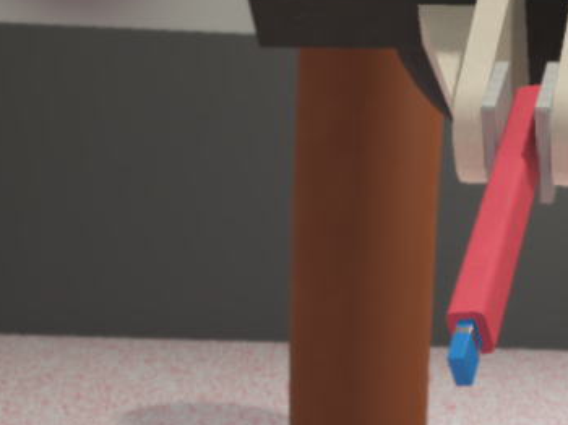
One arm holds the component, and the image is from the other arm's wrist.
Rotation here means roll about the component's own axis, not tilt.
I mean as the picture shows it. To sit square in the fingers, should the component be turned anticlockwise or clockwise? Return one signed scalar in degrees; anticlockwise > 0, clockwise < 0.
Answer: -9

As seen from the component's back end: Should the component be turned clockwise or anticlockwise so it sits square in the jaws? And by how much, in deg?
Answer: 9° anticlockwise

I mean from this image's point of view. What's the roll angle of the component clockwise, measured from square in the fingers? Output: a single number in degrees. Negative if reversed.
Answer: -9

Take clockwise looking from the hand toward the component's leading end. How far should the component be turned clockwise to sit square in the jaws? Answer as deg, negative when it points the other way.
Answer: -9
